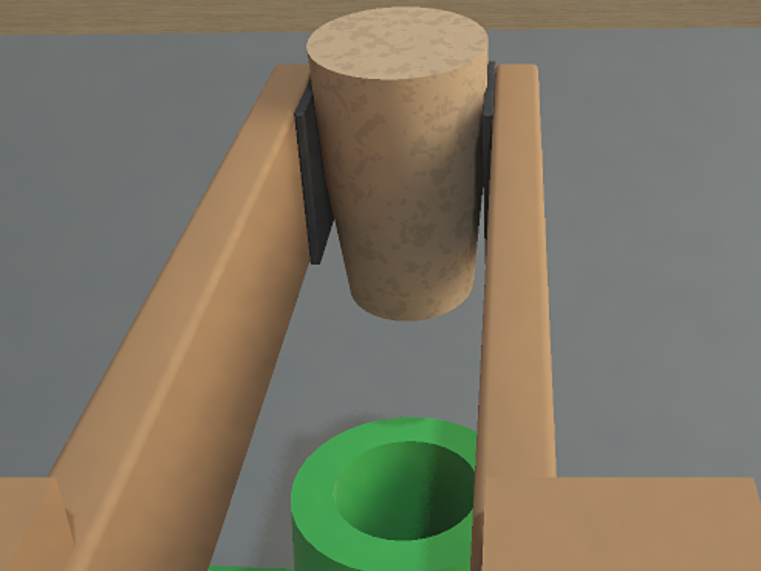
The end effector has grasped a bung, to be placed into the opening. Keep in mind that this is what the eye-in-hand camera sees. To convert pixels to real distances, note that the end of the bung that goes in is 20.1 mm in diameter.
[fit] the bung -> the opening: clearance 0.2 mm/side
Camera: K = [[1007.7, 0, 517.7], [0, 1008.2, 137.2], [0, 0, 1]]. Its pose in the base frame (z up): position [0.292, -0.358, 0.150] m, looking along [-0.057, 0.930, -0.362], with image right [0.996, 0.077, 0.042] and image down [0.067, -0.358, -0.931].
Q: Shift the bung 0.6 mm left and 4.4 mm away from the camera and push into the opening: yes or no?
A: No. That move goes the wrong way. Swing the bung's upper end 3 degrees right and 8 degrees away from the camera, pivoting on its tip. Shift the bung 0.6 mm left and 4.4 mm toward the camera. Then guide it straight in.
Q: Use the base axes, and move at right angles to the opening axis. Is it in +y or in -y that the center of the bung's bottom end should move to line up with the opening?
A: -y
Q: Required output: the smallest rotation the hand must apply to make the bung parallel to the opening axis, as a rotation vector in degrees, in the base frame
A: [-8, 1, 0]
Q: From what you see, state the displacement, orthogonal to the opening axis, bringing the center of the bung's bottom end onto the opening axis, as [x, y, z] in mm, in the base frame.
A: [0.2, -4.4, 0.0]
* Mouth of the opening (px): (406, 487)
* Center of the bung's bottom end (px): (411, 281)
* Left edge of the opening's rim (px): (333, 490)
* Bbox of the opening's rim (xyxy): [333, 441, 478, 540]
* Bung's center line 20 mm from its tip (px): (404, 153)
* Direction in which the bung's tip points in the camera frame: [0.00, 0.87, 0.49]
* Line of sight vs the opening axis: 50 degrees
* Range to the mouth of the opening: 15.3 cm
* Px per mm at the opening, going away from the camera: 4.8
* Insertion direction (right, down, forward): [-0.04, 0.93, 0.36]
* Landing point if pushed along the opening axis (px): (411, 466)
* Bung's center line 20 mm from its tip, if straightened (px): (412, 144)
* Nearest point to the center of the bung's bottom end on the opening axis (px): (407, 298)
